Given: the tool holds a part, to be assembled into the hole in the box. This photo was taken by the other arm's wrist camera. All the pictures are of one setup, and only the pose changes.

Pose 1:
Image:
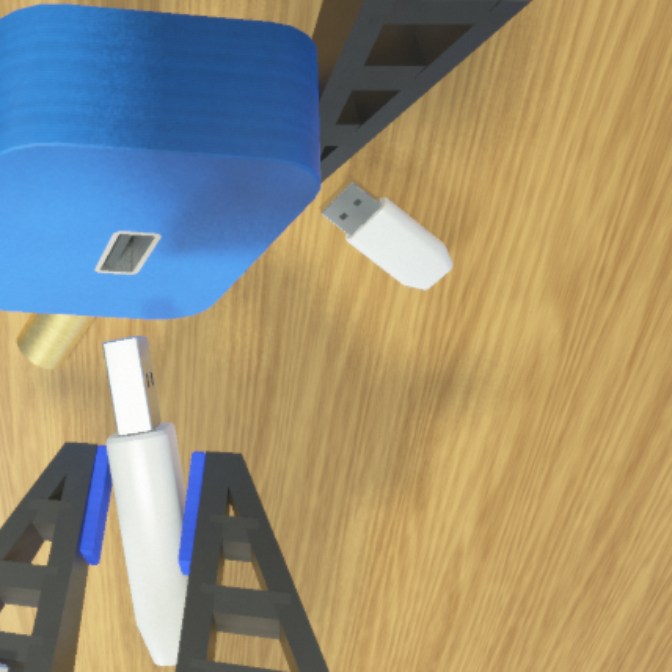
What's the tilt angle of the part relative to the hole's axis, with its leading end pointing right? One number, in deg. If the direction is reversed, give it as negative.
-10
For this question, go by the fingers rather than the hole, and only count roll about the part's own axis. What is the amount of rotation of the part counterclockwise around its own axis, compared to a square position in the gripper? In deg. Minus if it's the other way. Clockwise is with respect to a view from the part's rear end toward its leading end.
-4
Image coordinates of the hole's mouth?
(126, 253)
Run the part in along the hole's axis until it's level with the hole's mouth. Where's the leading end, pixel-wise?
(126, 253)

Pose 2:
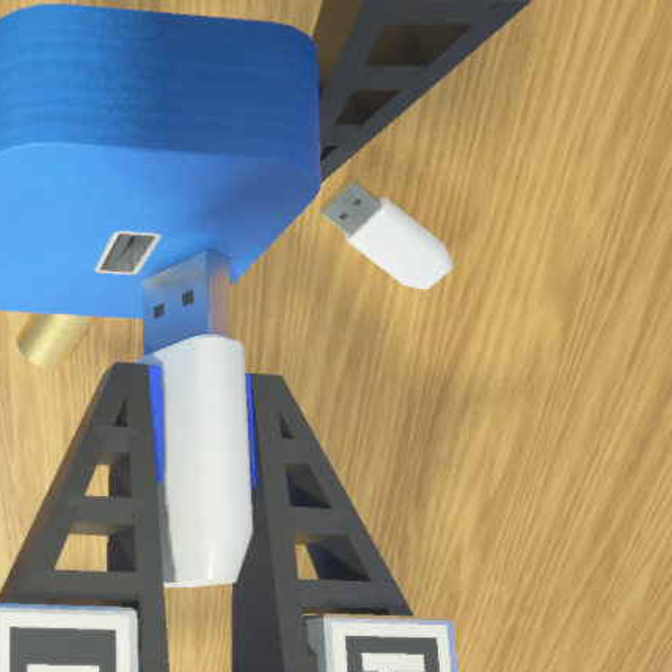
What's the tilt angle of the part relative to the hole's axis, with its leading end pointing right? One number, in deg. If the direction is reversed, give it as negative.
-1
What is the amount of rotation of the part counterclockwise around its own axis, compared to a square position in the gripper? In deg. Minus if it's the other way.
-23
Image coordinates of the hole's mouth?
(126, 253)
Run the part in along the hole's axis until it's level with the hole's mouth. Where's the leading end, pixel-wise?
(183, 263)

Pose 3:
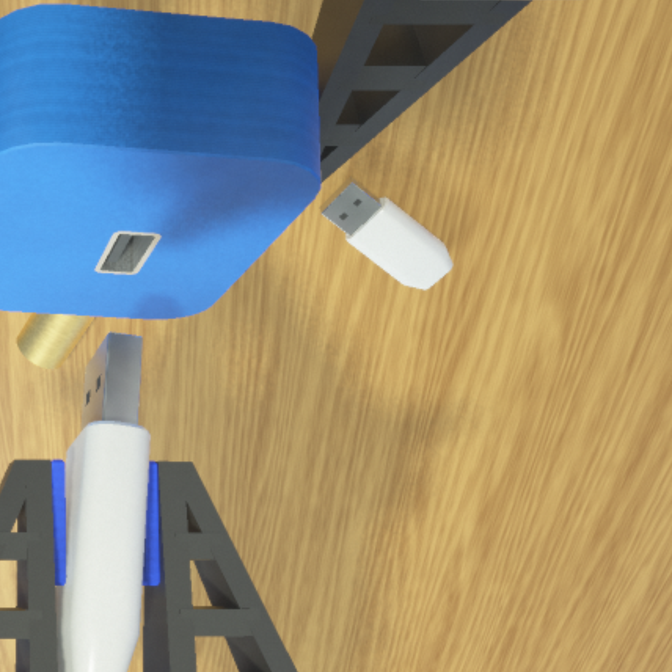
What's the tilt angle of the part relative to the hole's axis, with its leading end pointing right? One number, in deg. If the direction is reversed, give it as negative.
3
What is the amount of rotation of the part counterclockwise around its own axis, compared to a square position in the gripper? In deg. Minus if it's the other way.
-1
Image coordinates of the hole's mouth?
(126, 253)
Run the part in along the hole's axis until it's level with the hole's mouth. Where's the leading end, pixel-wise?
(114, 251)

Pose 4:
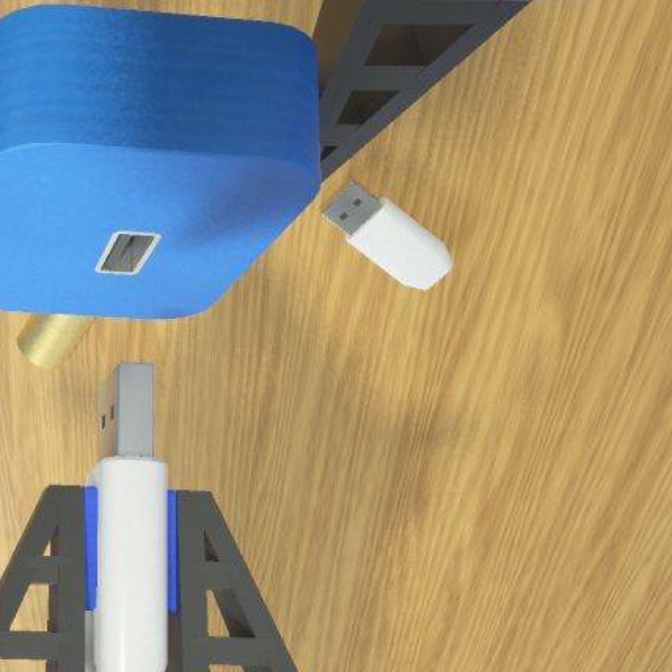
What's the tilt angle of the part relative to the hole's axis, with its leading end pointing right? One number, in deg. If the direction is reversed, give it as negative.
0
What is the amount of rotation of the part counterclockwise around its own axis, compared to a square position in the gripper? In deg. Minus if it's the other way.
0
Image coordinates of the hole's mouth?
(126, 253)
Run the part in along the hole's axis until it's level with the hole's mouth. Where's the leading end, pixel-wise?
(126, 253)

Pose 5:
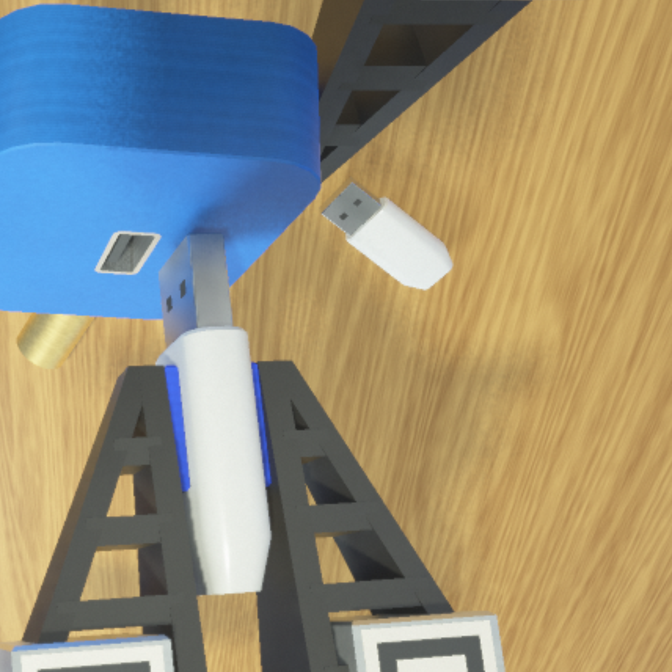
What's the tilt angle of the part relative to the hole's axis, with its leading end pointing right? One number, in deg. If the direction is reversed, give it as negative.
-6
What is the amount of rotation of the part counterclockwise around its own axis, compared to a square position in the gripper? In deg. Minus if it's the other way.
0
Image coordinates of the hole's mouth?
(126, 253)
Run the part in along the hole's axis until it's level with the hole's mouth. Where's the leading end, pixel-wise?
(188, 234)

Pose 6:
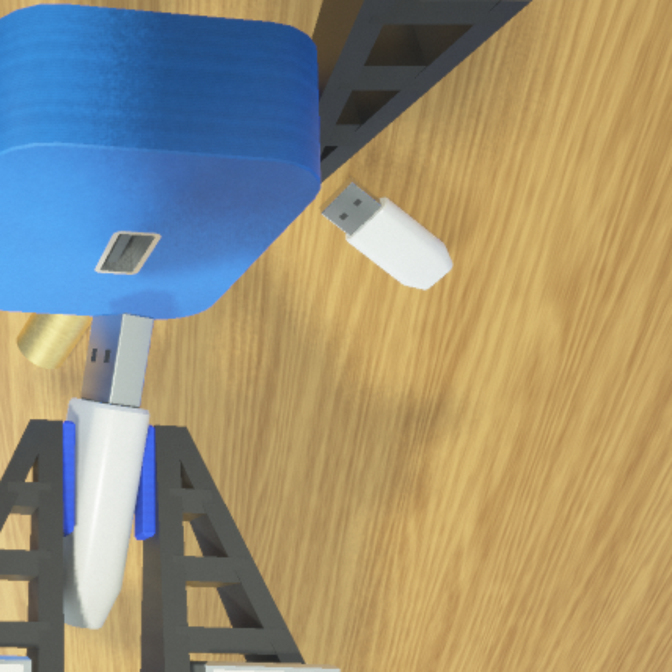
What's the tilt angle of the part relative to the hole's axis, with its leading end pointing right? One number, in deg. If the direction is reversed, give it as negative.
9
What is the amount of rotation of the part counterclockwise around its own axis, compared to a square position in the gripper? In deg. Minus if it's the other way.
-9
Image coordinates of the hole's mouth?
(126, 253)
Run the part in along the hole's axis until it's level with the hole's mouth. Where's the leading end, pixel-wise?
(122, 266)

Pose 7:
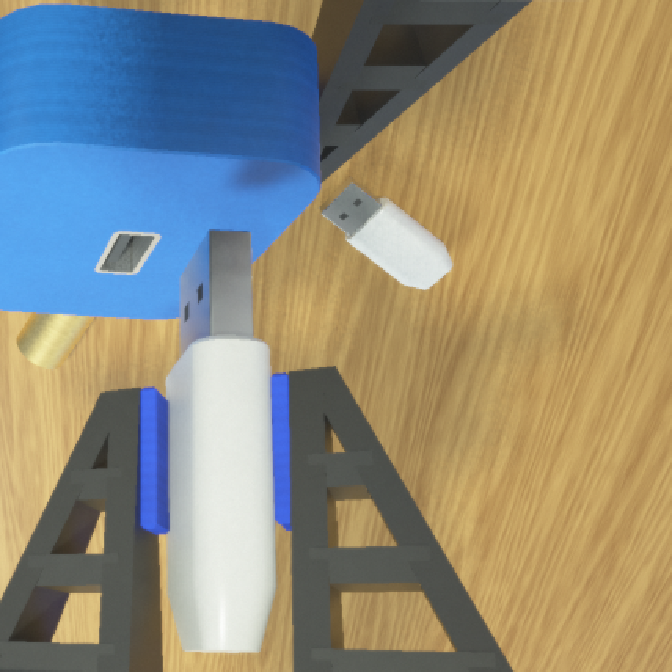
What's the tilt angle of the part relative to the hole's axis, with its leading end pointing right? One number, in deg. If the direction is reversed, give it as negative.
0
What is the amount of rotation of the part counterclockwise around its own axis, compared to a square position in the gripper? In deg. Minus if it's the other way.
-30
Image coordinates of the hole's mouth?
(126, 253)
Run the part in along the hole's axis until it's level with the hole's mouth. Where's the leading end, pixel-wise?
(212, 182)

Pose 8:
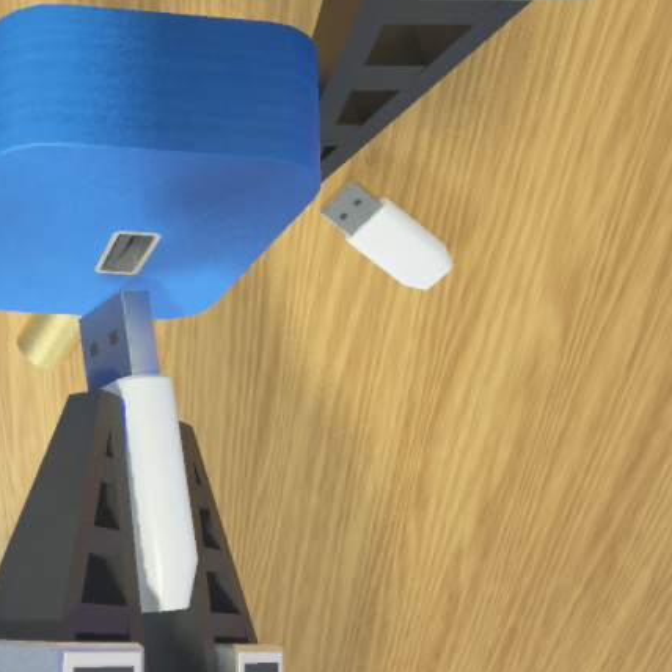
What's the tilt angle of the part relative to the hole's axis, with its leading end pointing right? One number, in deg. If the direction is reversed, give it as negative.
-8
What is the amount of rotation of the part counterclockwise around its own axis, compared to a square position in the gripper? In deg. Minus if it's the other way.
28
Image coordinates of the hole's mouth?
(126, 253)
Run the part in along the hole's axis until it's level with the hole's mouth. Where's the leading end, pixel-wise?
(112, 273)
